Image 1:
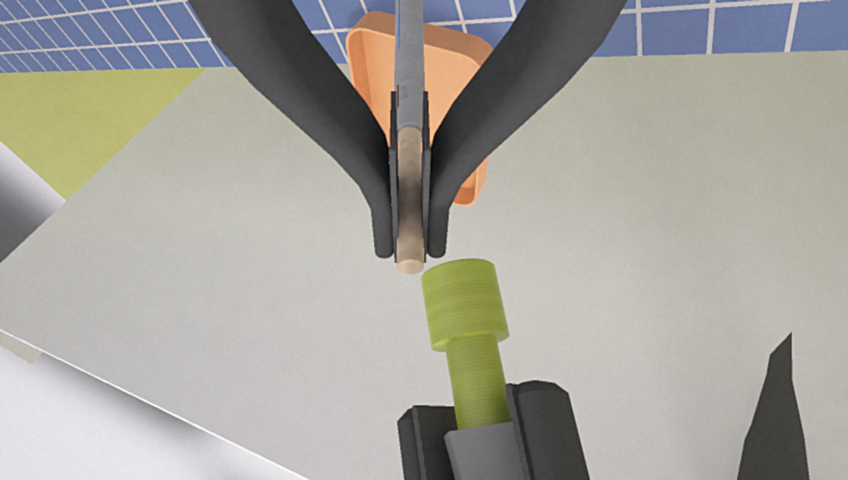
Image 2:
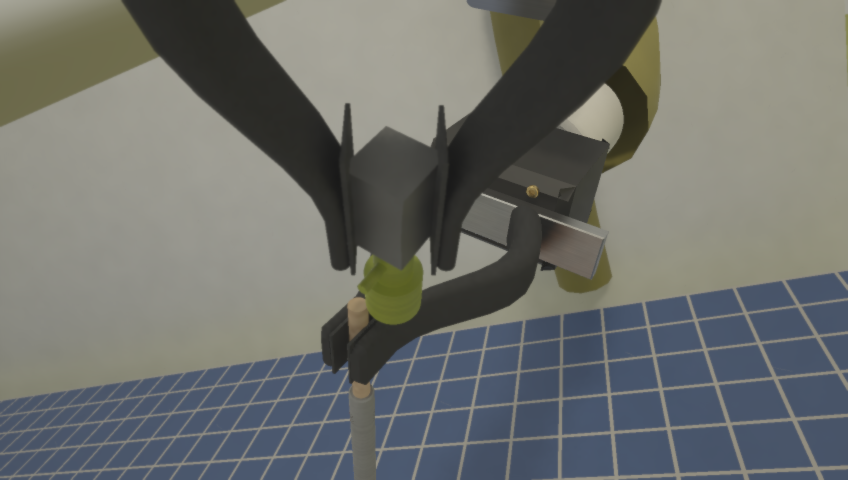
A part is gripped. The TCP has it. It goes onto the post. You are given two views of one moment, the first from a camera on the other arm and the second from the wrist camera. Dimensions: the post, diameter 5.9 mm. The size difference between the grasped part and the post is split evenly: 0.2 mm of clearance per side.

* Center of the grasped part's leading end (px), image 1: (457, 272)
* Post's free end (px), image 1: (410, 267)
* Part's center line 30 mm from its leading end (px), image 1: (486, 425)
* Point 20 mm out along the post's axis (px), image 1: (410, 354)
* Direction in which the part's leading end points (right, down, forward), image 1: [-0.15, -0.91, 0.39]
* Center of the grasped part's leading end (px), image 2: (393, 300)
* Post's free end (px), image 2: (357, 304)
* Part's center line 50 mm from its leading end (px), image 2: (394, 174)
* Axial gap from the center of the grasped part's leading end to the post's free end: 3.9 mm
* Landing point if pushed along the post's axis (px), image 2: (393, 310)
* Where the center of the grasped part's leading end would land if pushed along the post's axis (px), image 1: (456, 256)
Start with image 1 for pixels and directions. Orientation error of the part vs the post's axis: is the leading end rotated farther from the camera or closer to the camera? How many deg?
Closer, 12 deg
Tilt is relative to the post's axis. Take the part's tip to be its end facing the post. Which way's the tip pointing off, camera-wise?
Toward the camera.
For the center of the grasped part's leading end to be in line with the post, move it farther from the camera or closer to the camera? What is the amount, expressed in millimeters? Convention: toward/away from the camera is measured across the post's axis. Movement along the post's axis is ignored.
Farther, 3.4 mm
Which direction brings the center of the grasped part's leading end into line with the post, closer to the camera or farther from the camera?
Farther
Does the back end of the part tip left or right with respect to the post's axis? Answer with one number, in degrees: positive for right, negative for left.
7
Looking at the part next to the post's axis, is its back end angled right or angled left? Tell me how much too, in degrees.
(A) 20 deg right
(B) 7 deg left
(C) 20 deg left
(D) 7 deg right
D
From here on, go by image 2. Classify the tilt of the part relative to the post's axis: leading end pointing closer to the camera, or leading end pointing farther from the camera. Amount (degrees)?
Farther, 14 deg
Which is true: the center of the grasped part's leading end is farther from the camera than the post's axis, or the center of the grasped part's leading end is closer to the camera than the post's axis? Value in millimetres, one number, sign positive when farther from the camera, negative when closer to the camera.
-2.6
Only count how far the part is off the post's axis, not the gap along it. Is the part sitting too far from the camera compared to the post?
No
